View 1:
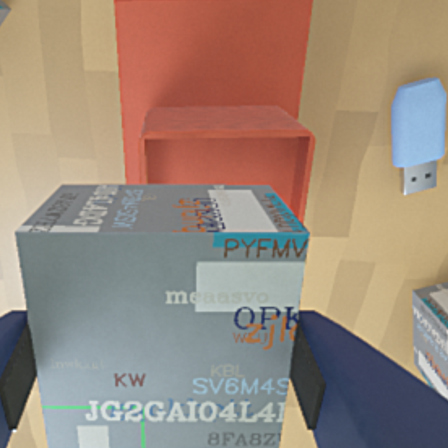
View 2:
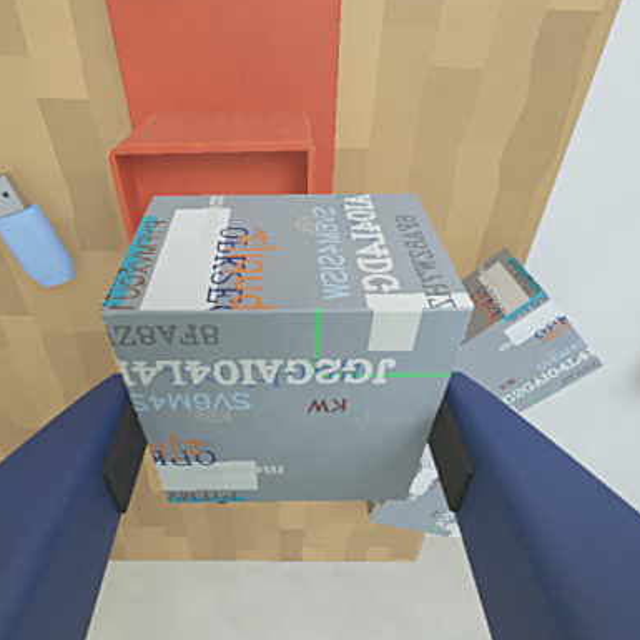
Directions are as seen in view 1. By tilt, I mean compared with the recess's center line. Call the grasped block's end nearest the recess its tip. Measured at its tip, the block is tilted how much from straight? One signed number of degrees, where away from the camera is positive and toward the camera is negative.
+5°

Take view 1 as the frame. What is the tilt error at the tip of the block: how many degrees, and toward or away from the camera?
5° away from the camera

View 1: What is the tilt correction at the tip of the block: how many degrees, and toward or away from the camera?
5° toward the camera

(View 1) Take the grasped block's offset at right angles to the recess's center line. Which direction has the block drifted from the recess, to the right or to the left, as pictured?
It has drifted to the left.

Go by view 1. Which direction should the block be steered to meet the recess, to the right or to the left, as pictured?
It should be steered to the right.
